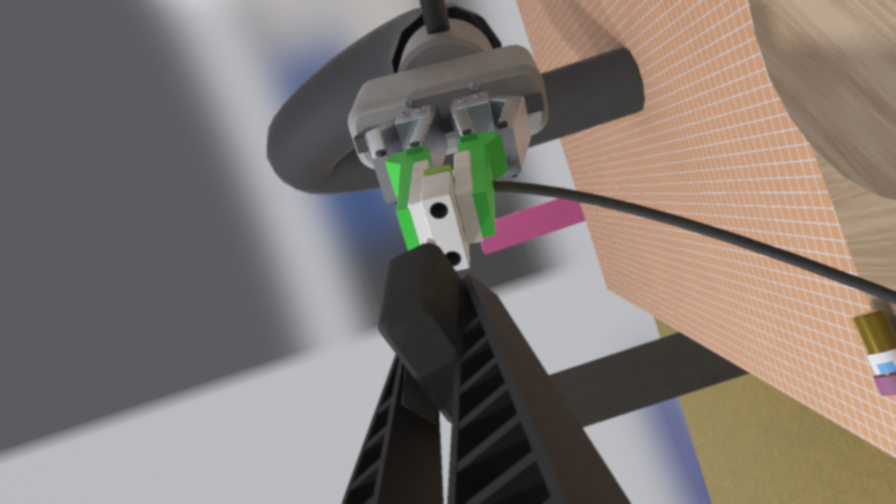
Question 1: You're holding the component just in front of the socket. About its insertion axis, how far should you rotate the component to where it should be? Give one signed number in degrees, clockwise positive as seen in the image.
+16.0°

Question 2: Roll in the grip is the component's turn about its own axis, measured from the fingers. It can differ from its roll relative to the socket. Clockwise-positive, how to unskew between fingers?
-19.6°

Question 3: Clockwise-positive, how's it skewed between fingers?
+19.6°

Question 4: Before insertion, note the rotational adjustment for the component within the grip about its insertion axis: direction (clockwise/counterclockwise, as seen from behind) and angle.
Counterclockwise, 19.6°
